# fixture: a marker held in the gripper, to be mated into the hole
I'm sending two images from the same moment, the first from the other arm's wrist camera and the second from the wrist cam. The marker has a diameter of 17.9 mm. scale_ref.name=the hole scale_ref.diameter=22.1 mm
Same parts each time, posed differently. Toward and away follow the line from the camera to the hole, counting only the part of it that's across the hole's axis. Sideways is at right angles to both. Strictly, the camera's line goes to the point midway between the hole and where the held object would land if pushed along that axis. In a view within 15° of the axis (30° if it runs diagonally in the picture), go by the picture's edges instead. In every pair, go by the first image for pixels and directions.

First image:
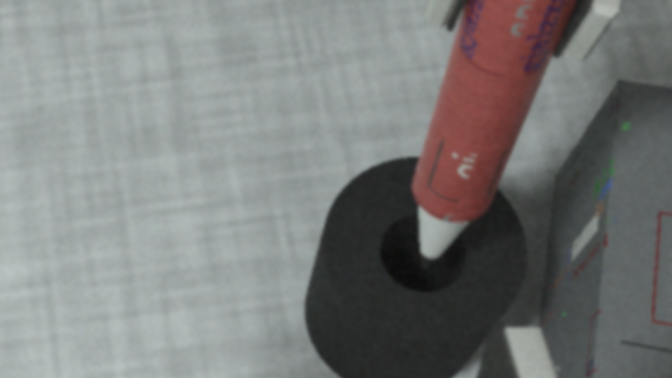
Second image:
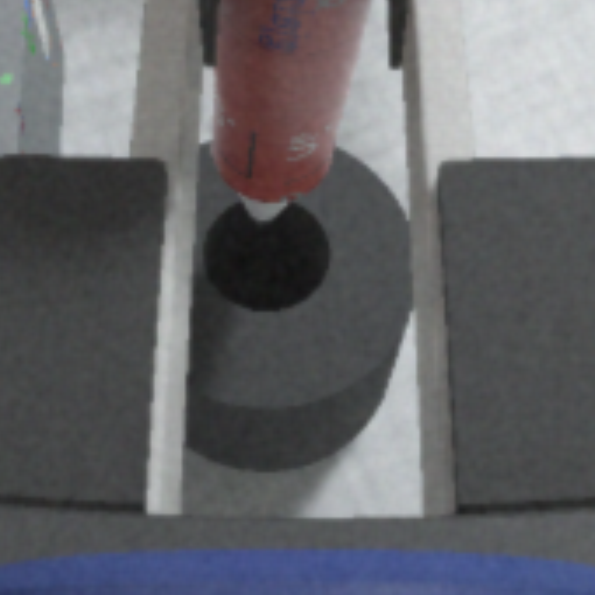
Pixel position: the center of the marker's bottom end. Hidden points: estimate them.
(425, 266)

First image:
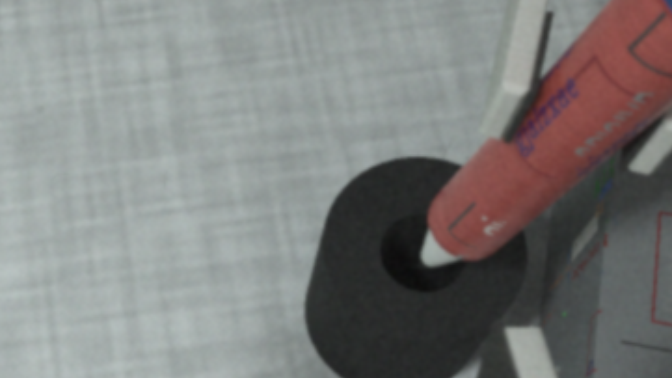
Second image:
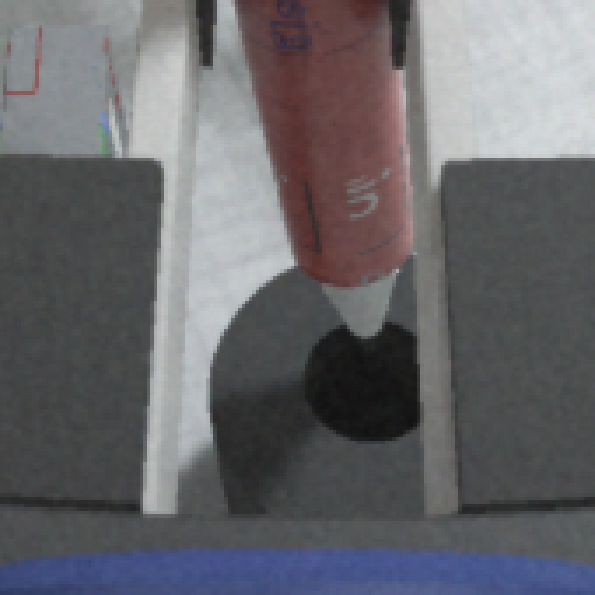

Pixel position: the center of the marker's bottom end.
(421, 266)

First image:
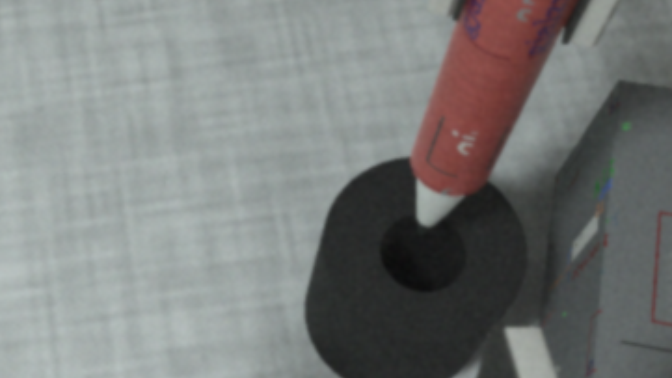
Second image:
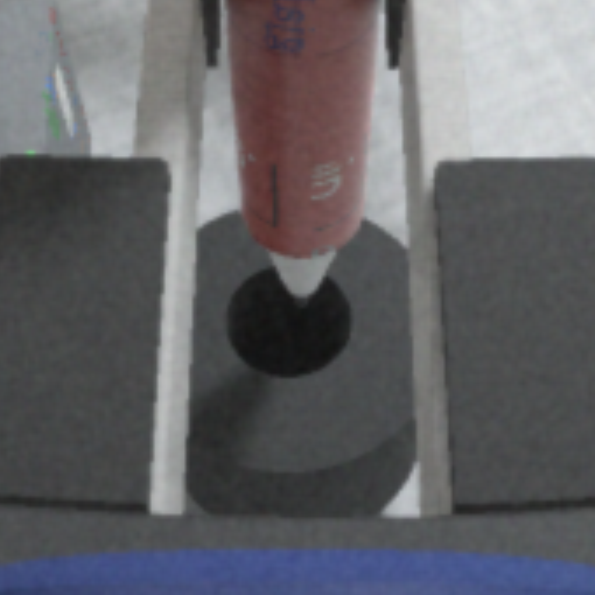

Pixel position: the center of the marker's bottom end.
(421, 232)

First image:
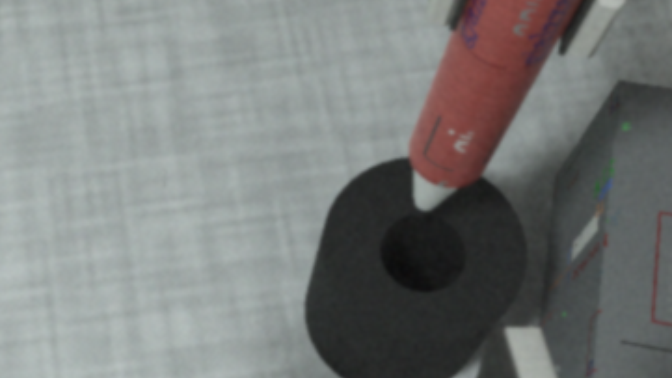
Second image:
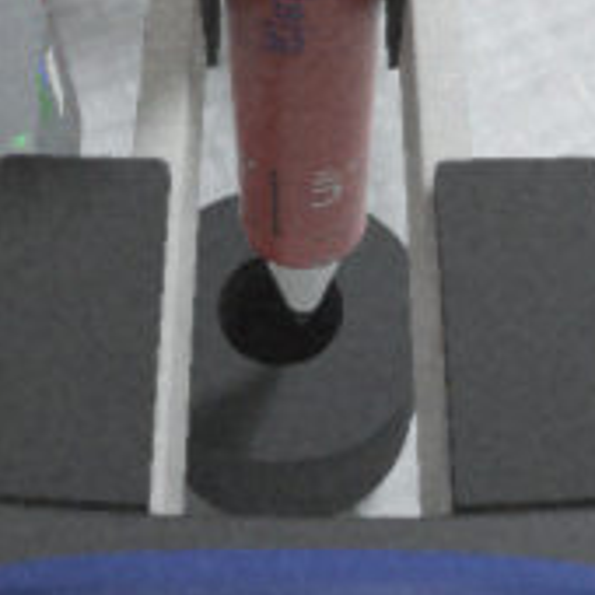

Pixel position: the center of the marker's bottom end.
(418, 214)

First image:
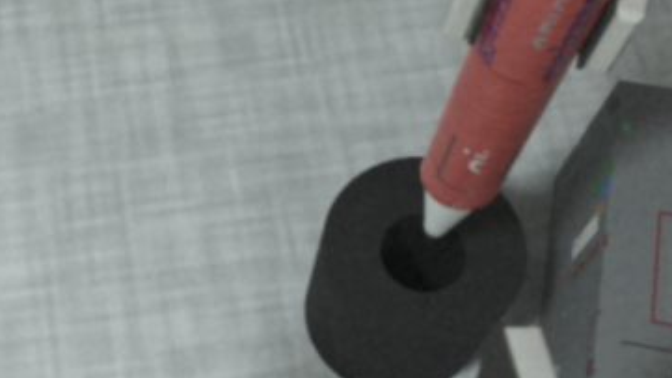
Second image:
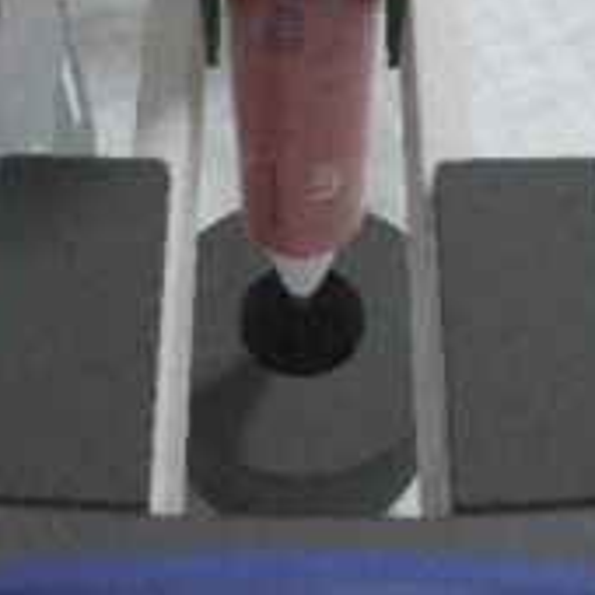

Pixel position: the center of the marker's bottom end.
(428, 241)

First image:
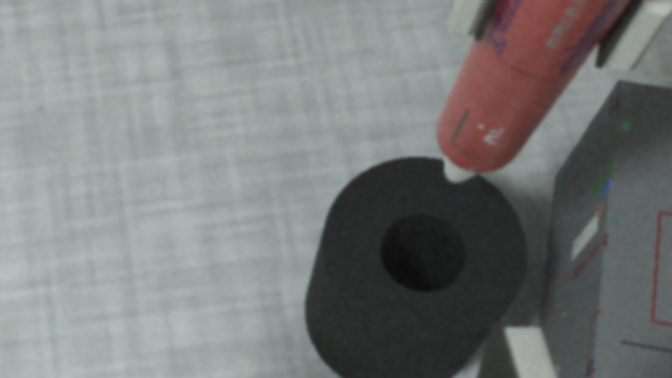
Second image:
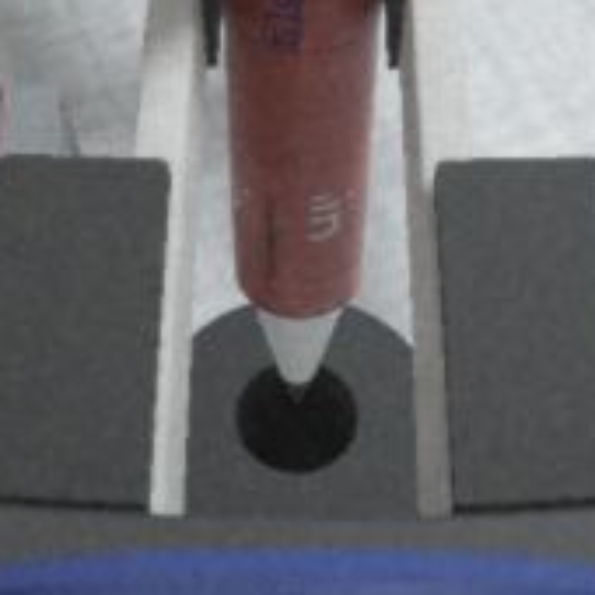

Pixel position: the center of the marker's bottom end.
(450, 182)
